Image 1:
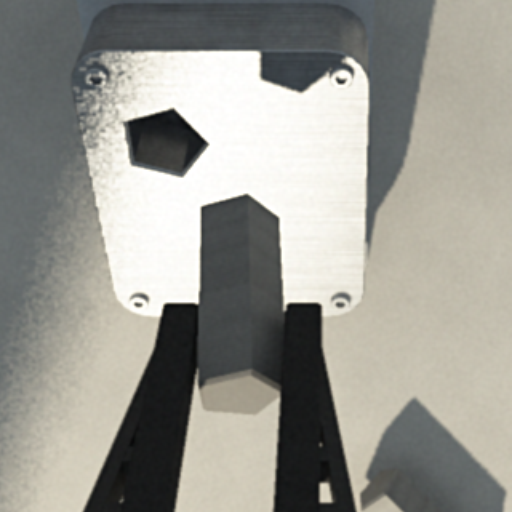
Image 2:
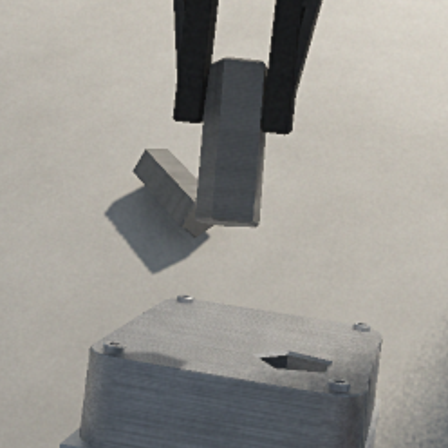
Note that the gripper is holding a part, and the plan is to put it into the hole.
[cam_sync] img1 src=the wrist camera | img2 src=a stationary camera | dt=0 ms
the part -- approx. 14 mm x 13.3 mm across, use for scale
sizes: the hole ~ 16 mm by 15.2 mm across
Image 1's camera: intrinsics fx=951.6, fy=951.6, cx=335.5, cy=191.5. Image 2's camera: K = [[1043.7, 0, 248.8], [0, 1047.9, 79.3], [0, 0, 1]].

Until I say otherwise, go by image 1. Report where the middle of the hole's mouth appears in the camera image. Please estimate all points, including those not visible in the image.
(164, 144)
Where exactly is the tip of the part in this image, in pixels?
(237, 216)
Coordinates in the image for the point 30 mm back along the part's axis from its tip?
(239, 368)
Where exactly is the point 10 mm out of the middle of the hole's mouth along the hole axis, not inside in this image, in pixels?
(157, 175)
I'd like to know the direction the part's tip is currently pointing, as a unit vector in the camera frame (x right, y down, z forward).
[-0.08, -0.77, 0.64]
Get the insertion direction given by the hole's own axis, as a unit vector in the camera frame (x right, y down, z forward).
[0.00, -0.63, 0.77]
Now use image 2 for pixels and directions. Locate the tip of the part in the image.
(228, 224)
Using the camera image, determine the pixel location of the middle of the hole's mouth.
(294, 361)
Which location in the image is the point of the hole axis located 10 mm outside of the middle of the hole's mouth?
(300, 314)
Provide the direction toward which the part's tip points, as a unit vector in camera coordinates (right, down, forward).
[-0.08, 0.97, -0.22]
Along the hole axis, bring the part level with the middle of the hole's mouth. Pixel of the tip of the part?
(212, 352)
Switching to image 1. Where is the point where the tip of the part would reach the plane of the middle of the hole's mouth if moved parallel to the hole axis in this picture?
(248, 126)
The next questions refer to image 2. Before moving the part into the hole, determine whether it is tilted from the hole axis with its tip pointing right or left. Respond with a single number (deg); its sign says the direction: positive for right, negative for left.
3
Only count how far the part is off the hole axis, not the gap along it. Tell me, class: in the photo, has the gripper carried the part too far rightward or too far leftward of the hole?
It has carried it too far leftward.
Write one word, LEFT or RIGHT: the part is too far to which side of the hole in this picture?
LEFT
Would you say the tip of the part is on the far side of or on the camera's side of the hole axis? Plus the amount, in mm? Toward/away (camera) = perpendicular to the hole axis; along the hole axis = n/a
camera's side, 2 mm
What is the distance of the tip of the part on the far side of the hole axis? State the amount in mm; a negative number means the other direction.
-2
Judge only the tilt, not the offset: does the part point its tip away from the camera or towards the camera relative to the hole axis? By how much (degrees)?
towards, 11°
